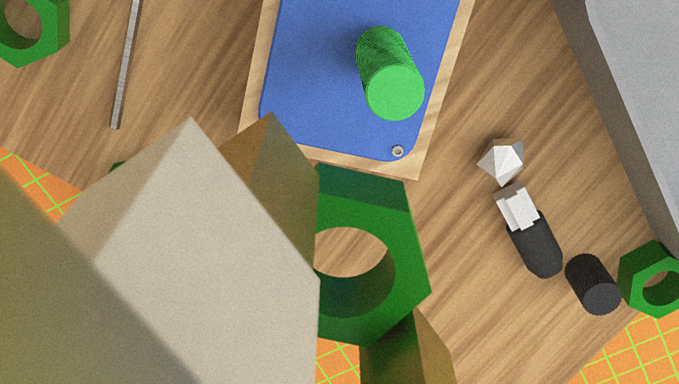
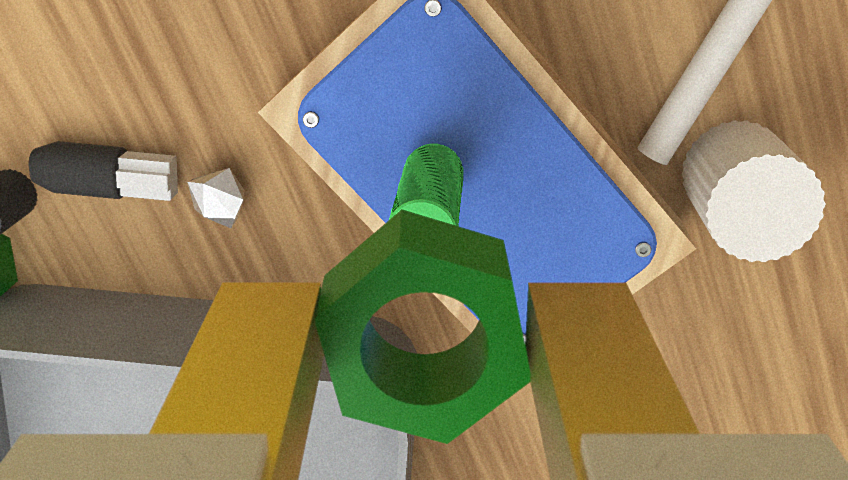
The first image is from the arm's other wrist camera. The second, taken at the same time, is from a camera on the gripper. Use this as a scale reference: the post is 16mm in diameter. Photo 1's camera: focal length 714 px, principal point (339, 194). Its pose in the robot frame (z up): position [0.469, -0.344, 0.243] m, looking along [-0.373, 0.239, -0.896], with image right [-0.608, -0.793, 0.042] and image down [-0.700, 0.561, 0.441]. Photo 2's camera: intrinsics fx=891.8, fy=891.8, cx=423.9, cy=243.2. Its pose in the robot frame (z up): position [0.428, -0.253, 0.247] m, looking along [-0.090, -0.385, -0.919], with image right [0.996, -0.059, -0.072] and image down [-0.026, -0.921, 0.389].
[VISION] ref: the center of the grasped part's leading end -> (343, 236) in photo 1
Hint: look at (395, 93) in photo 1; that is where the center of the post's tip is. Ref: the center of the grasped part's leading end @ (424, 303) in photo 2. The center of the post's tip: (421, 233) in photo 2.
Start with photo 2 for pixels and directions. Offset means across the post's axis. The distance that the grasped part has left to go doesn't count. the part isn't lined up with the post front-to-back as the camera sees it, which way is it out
forward, toward the camera
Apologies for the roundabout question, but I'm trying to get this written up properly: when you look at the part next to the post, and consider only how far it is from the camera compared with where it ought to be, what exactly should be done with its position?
Move it farther from the camera
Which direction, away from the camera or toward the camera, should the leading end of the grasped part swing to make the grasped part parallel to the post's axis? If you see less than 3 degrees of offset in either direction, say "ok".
ok
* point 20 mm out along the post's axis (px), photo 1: (404, 120)
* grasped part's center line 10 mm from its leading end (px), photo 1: (343, 263)
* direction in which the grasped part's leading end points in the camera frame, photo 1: [0.00, -0.39, 0.92]
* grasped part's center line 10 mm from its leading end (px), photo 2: (424, 337)
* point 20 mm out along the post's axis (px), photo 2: (414, 271)
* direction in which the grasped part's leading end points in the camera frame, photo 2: [0.00, -0.39, 0.92]
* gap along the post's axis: 66.0 mm
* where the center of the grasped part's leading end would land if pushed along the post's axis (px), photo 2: (447, 162)
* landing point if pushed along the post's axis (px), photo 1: (331, 111)
